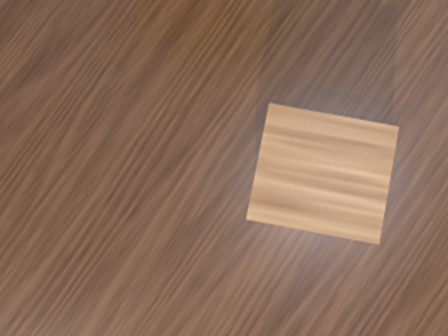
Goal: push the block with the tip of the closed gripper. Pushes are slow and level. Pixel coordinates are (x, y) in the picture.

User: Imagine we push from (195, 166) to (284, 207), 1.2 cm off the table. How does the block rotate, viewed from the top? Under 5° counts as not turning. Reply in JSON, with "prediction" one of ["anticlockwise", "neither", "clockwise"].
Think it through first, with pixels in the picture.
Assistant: In the picture, it goes mostly right.
The center of mass is at (323, 173).
The push's line passes below the center of mass.
Pushing right, below the center of mass, turns it counterclockwise.
Answer: {"prediction": "anticlockwise"}
